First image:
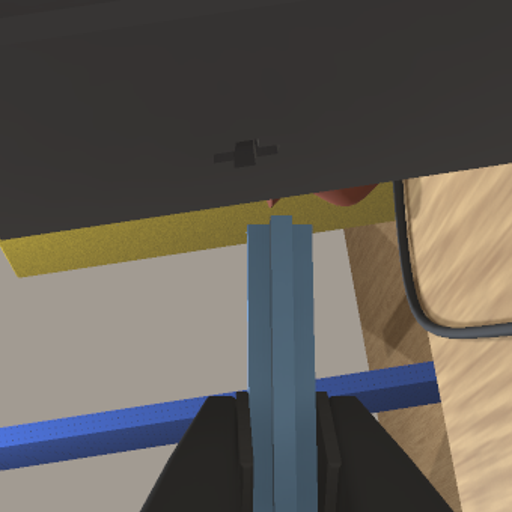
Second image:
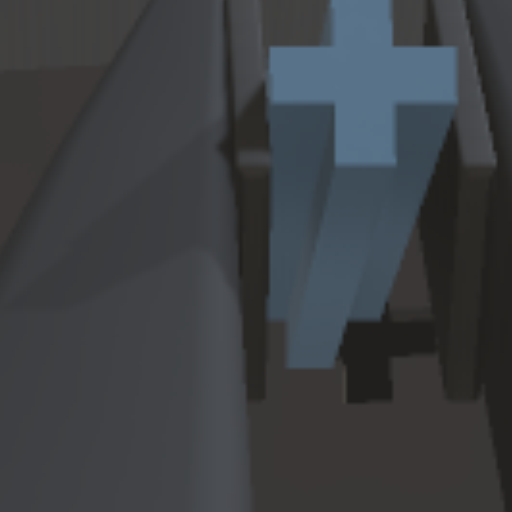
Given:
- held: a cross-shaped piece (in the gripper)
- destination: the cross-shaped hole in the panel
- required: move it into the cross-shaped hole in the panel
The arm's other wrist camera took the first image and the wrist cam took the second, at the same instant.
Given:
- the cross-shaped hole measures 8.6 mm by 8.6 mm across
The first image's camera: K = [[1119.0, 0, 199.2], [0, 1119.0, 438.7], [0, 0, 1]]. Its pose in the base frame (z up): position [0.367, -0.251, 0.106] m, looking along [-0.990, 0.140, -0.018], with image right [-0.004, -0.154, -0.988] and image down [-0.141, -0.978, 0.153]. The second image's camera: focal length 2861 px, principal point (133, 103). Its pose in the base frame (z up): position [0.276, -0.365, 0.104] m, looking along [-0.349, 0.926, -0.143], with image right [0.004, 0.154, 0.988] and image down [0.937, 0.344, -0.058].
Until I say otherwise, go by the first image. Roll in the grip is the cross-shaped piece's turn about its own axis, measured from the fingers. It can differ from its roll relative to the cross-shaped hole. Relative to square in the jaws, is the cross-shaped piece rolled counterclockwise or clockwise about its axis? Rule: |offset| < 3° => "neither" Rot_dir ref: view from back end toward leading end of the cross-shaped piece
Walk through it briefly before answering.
Across its leading end, its midline runs from (246, 227) to (311, 227)
Square in the fingers, that would run from (246, 227) to (311, 227)
So it's rolled about 0°
So: neither
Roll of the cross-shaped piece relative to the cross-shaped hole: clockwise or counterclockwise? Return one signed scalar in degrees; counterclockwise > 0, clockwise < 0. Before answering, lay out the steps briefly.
Across its leading end, its midline runs from (246, 227) to (311, 227)
Matched to the cross-shaped hole, that would run from (246, 228) to (311, 227)
So it's rolled about 0°
So: 0
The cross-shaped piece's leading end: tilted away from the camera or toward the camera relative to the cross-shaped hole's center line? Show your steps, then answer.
If it were straight, the cross-shaped piece would be seen about 72° from end-on
It's seen about 68° from end-on
Its back end leans 72 - 68 = 4° toward the camera, so its leading end points away from the camera
So: away
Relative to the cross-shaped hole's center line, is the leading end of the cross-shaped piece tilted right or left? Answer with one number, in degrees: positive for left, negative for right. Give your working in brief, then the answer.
Leading end at (279, 227)
30 mm back along its center line: (282, 457)
If it were straight, that would be at (318, 456)
The difference has a component of 35.6 px left
At about 8.09 px/mm, that's 35.6 / 8.09 = 4.4 mm
Its back end leans asin(4.4 / 30) = 8° that way, so its leading end points right
So: -8
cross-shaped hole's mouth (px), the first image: (246, 154)
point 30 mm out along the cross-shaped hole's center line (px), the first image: (283, 377)
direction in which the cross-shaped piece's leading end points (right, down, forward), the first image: [0.00, -0.98, 0.19]
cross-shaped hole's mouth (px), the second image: (365, 333)
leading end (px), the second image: (308, 298)
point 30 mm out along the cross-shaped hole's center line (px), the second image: (319, 176)
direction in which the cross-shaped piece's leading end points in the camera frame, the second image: [0.00, 0.30, 0.95]
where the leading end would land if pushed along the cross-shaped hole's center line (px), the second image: (325, 348)
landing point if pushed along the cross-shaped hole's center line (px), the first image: (265, 148)
